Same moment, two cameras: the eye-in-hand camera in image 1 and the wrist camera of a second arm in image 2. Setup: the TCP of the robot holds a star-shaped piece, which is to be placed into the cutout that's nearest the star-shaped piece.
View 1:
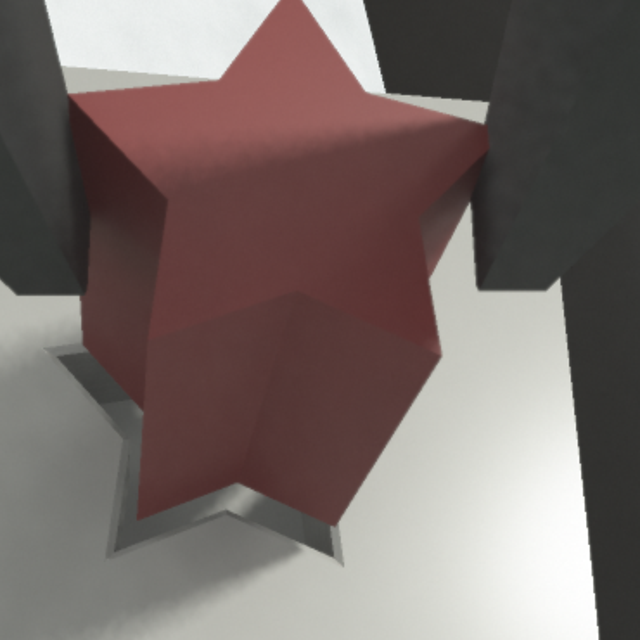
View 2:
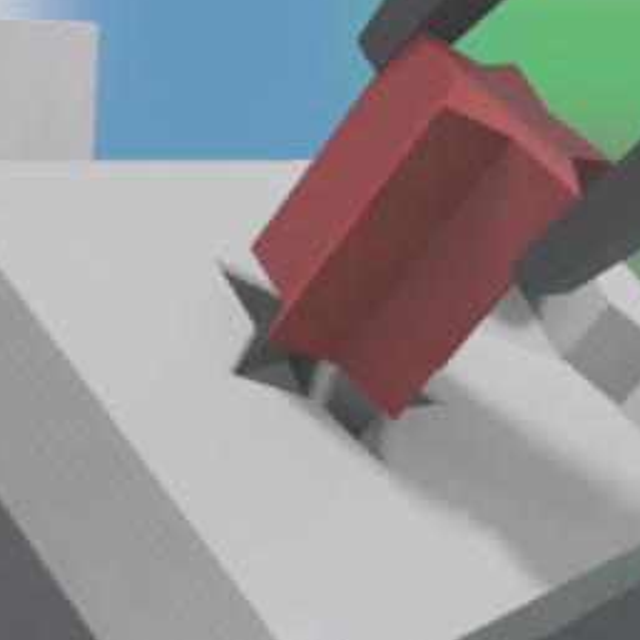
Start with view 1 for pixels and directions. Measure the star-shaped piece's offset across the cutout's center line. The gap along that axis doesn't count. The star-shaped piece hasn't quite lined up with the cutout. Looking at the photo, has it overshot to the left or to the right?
It has overshot to the right.
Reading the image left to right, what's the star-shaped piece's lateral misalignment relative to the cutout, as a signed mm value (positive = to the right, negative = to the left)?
+1 mm
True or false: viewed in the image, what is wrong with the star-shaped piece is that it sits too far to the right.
True
